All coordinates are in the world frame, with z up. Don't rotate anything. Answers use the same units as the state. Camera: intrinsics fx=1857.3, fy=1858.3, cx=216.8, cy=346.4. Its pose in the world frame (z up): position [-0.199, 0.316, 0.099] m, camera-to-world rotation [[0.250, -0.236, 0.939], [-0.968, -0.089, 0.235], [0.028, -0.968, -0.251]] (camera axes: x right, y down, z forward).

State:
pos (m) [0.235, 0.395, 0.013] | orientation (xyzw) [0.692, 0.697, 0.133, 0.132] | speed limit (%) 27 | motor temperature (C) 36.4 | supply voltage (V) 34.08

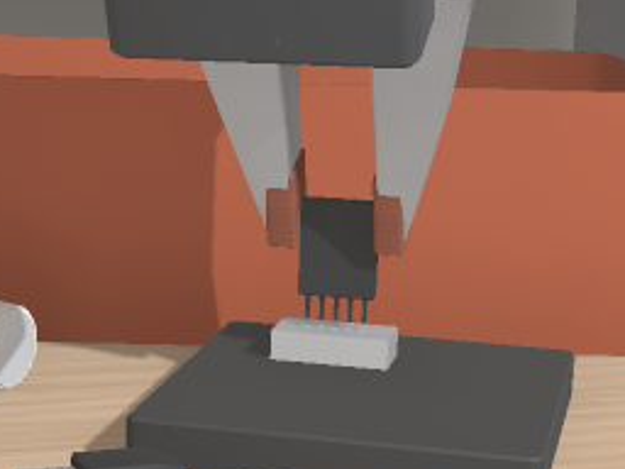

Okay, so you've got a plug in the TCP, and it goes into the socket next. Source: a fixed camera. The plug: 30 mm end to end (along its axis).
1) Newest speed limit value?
27%

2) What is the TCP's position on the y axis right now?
0.395 m

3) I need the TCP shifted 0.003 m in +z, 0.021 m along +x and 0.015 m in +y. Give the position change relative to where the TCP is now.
[0.021, 0.015, 0.003]
